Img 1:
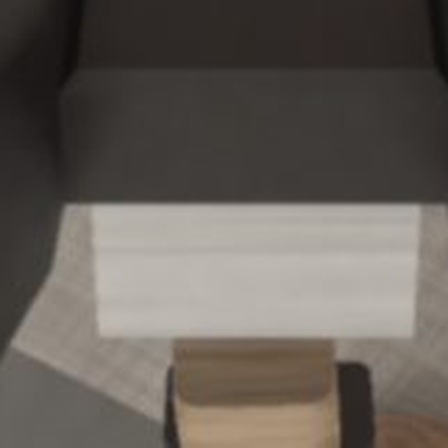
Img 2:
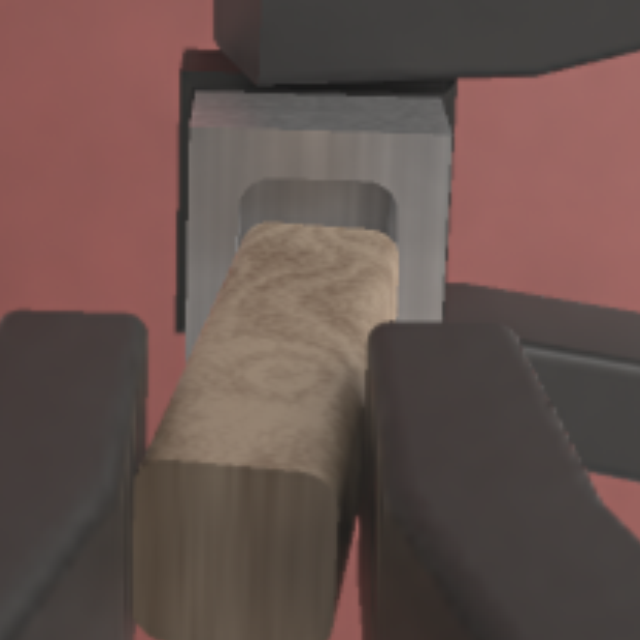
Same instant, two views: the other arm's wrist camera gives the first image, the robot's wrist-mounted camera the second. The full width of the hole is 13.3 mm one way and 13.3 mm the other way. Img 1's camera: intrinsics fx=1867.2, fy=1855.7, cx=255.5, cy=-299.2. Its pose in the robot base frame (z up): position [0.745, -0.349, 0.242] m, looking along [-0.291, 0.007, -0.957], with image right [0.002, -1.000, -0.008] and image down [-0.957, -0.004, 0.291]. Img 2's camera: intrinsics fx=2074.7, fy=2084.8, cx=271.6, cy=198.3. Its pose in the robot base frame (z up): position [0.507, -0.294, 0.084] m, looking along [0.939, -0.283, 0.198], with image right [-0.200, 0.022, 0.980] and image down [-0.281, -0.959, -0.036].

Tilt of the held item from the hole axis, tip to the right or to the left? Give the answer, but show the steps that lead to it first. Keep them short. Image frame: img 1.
Tip at x=253, y=334
10 mm back along its center line: x=260, y=408
If it were straight, that would be at x=253, y=424
The difference has a component of 6.8 px to the right
At about 12.55 px/mm, that's 6.8 / 12.55 = 0.5 mm
Its back end leans asin(0.5 / 10) = 3° that way, so its tip points to the left
Answer: left
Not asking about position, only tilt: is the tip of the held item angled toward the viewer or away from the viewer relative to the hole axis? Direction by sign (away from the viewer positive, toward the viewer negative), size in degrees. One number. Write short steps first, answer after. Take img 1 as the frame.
Tip at x=253, y=334
10 mm back along its center line: x=260, y=408
If it were straight, that would be at x=253, y=424
The difference has a component of 14.2 px away from the viewer
At about 10.2 px/mm, that's 14.2 / 10.2 = 1.4 mm
Its back end leans asin(1.4 / 10) = 8° that way, so its tip points toward the viewer
Answer: -8
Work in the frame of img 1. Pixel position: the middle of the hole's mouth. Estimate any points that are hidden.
x=256, y=223
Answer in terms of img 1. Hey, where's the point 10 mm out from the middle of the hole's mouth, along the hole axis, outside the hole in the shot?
x=256, y=320
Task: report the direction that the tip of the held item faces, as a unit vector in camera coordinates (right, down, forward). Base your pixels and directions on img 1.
[-0.05, -0.80, -0.60]
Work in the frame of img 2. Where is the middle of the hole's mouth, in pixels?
x=316, y=256
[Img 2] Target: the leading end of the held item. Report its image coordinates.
x=318, y=300
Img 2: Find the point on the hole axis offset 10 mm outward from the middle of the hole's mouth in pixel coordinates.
x=318, y=295
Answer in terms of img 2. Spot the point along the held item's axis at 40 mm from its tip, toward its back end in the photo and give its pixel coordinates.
x=236, y=549
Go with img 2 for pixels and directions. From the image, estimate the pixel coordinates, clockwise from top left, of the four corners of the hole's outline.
x=238, y=177, x=399, y=182, x=391, y=333, x=234, y=329
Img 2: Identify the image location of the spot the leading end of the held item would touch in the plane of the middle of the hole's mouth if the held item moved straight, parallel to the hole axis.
x=315, y=254
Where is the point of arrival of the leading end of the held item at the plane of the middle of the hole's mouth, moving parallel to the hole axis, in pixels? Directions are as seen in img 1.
x=253, y=223
